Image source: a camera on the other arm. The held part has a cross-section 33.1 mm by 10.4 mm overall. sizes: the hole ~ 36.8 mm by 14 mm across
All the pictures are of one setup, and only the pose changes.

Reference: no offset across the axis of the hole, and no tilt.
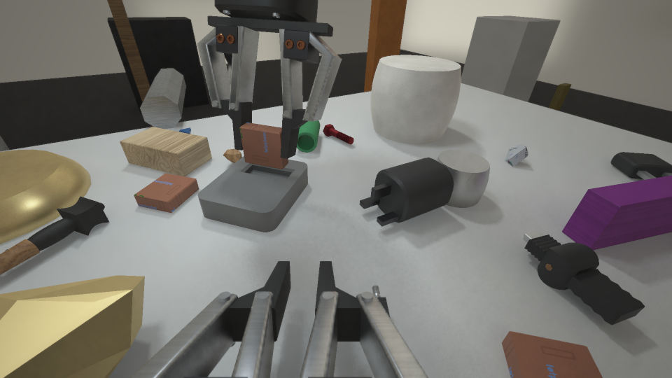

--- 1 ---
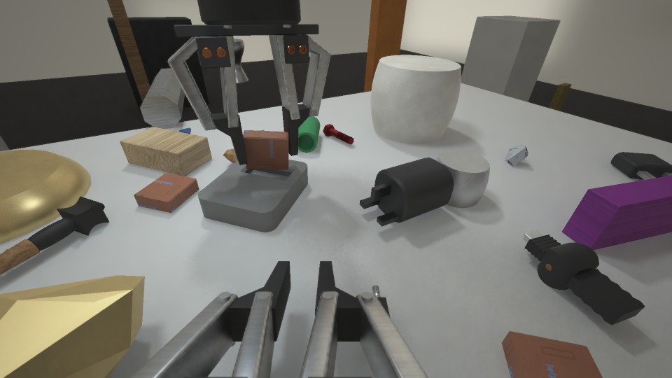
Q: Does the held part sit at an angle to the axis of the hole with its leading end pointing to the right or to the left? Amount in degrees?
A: 2° left

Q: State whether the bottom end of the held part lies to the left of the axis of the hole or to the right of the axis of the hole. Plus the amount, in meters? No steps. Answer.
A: 0.0008 m right

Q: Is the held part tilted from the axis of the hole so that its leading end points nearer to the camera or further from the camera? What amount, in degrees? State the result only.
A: 11° further

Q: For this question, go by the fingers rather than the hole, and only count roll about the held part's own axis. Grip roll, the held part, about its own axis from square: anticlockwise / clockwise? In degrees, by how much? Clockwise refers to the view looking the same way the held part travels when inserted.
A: 19° clockwise
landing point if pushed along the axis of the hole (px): [268, 169]
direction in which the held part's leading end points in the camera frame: [-0.11, 0.71, 0.69]

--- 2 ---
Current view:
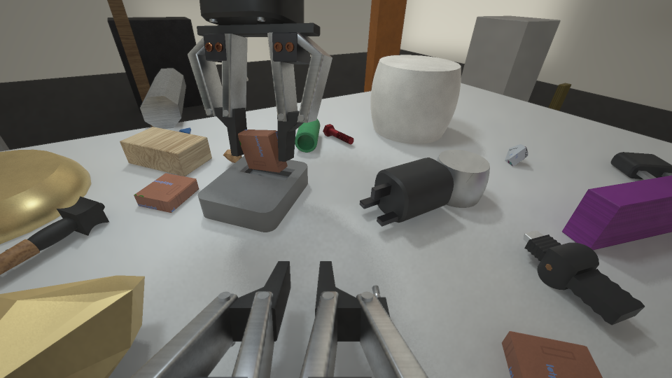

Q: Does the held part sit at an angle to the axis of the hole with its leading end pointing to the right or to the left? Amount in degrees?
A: 11° right

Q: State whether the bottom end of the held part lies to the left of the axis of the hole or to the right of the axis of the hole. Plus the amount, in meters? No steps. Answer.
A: 0.0006 m right

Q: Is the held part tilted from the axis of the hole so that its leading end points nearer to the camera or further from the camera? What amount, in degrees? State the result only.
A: 7° nearer

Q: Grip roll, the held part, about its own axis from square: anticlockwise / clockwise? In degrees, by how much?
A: 13° clockwise
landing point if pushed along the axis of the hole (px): [268, 172]
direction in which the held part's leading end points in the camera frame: [0.18, 0.85, 0.50]

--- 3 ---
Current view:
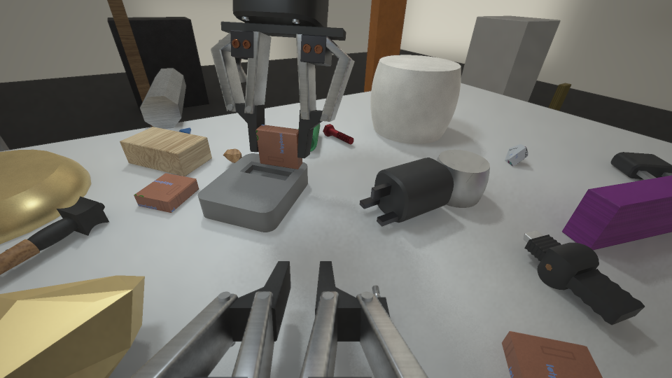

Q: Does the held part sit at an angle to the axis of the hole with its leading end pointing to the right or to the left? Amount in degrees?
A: 0°

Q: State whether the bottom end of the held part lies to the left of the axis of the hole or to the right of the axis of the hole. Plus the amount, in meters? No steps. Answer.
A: 0.0116 m right

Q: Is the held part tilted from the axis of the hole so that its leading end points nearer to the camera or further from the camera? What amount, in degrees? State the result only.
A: 0°

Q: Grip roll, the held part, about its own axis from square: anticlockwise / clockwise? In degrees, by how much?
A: 2° clockwise
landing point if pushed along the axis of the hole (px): [281, 167]
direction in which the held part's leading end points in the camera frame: [-0.03, 0.83, 0.56]

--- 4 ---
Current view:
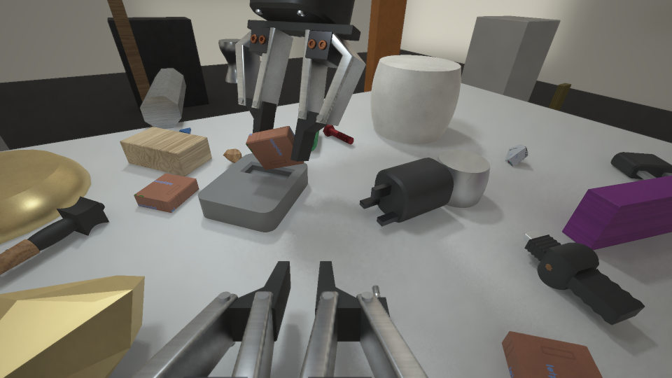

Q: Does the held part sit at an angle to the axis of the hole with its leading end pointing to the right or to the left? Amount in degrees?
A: 23° right

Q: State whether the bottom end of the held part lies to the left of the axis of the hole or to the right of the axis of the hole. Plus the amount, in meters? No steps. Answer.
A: 0.0147 m right

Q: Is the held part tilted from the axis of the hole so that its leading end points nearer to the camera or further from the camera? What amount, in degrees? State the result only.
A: 13° further

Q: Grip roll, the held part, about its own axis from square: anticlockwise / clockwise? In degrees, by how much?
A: 25° anticlockwise
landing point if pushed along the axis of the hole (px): [286, 173]
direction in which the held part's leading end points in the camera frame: [0.31, 0.59, 0.75]

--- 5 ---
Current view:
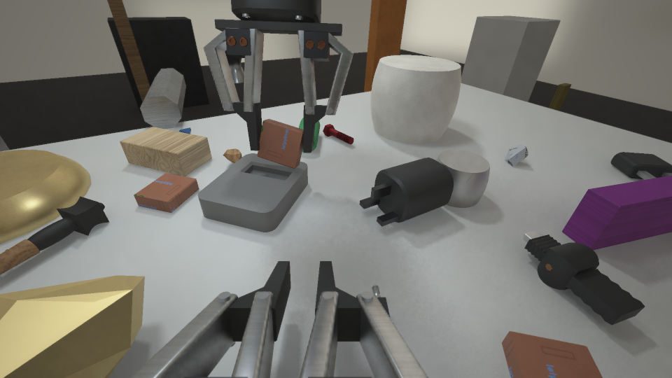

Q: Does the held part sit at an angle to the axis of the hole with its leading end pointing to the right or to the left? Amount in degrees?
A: 15° left

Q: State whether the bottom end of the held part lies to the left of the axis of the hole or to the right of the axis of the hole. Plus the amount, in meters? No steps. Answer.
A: 0.0092 m right

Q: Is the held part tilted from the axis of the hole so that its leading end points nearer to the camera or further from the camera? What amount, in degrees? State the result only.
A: 8° nearer

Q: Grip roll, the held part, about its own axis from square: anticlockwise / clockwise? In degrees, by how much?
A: 11° clockwise
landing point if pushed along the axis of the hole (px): [278, 167]
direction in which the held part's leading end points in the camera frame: [-0.25, 0.89, 0.38]

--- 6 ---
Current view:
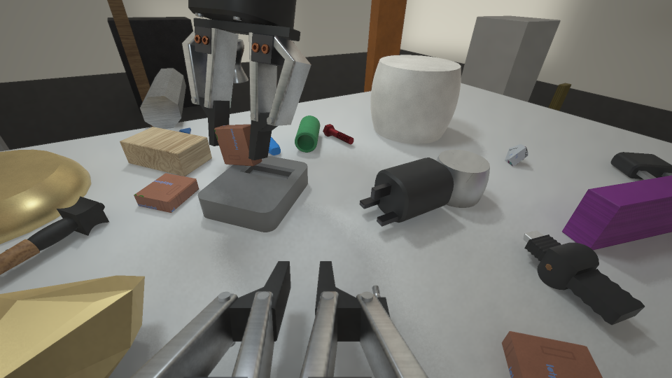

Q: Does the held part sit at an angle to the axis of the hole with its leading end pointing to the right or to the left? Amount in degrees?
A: 7° right

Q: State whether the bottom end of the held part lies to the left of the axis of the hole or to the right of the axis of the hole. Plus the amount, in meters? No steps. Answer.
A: 0.0182 m left

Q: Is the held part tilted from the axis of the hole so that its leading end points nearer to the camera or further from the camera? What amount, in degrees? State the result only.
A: 13° nearer

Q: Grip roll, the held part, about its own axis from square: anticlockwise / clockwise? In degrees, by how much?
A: 0°
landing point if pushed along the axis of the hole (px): [244, 168]
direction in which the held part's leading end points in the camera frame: [0.15, 0.91, 0.39]
